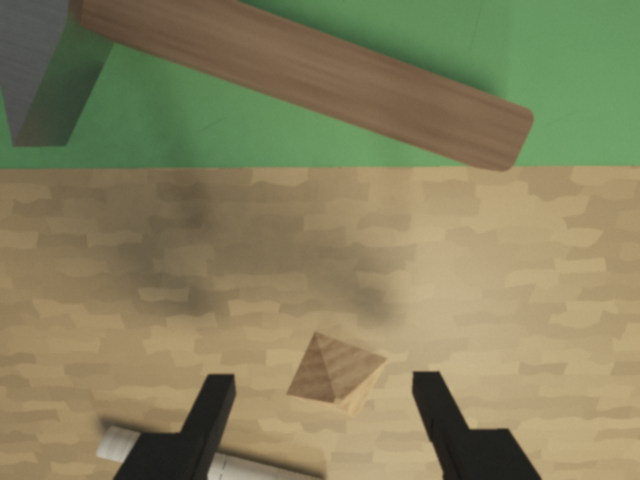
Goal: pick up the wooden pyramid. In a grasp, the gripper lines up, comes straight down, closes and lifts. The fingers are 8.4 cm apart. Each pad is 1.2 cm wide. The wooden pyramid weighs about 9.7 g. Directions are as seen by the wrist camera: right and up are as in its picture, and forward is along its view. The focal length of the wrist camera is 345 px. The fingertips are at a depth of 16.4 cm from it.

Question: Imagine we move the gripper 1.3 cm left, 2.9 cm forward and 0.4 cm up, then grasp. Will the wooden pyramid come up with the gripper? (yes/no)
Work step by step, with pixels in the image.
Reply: Open fingertips: (224, 354) and (375, 352)
Their height above the table: 0.7 cm
Way in: clear.
The fingers overlap it by 0.4 cm from their tips.
They only catch its edge, so the first finger pushes it aside.
Answer: no

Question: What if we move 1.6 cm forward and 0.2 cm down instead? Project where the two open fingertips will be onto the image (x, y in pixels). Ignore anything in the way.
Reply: (243, 374) and (403, 372)

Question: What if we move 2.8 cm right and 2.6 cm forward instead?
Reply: (298, 364) and (450, 362)

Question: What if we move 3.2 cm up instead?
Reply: (235, 317) and (411, 315)

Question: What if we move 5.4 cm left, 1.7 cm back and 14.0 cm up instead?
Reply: (98, 73) and (295, 70)
